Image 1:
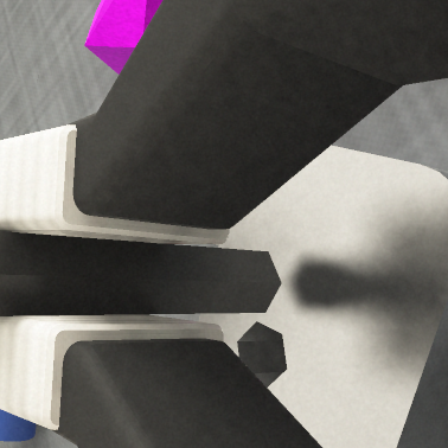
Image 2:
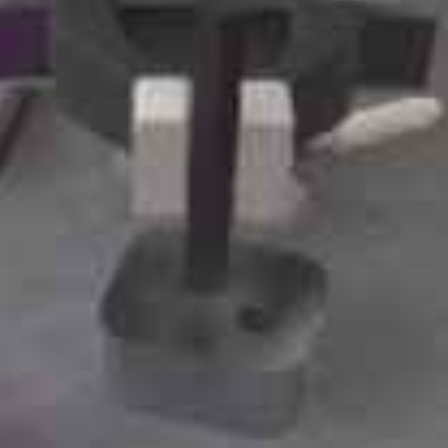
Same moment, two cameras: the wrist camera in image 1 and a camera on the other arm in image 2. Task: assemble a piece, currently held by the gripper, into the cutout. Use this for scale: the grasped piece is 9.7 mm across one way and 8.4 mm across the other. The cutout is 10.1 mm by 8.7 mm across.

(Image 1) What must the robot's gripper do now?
Twist the piece 16.0° clockwise, as seen from its back end. Shift the piece 10.5 mm down in the image and 4.5 mm farther from the camera. Then push it straight in.
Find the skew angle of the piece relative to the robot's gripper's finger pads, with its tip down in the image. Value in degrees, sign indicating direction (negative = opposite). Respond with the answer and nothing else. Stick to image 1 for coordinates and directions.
-0.7
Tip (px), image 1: (252, 281)
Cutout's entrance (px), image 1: (261, 354)
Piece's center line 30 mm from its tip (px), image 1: (82, 275)
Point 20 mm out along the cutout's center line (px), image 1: (161, 359)
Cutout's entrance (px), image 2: (256, 318)
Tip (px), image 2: (204, 281)
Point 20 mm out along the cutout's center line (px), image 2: (264, 246)
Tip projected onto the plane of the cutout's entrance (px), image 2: (202, 305)
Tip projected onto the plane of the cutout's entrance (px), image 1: (284, 282)
